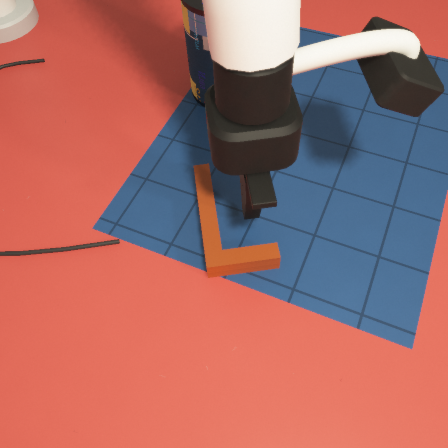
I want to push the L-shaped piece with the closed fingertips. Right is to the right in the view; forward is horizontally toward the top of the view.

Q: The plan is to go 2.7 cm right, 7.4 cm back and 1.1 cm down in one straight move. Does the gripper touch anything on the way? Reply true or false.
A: true
